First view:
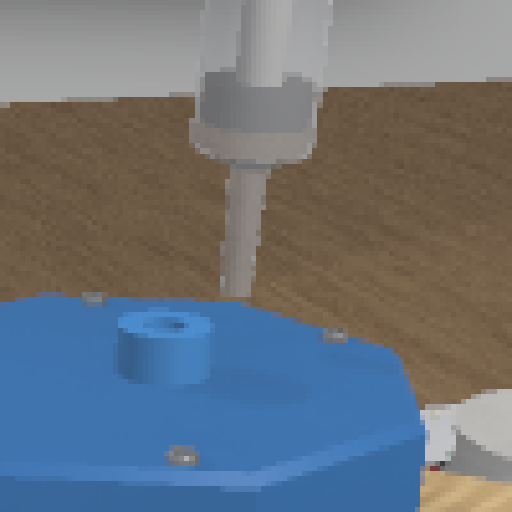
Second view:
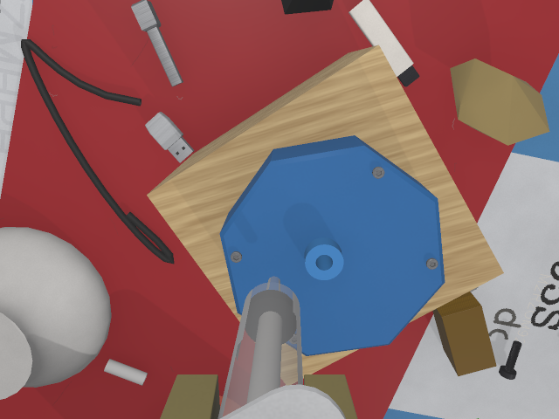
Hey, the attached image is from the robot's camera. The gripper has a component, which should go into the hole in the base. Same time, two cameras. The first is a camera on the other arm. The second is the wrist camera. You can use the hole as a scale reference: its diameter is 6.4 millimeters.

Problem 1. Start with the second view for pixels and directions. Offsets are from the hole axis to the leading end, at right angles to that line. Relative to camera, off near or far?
Far

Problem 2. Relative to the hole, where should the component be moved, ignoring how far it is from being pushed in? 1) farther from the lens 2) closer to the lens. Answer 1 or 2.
2

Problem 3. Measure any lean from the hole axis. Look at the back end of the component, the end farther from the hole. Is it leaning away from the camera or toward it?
Toward it

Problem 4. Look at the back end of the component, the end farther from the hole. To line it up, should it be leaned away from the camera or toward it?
Away

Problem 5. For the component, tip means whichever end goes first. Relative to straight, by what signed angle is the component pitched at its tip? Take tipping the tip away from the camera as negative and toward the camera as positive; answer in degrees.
-4°

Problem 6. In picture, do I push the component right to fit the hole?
Yes

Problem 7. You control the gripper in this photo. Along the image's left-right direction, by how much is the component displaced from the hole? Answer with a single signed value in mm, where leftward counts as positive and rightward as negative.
+19.3 mm
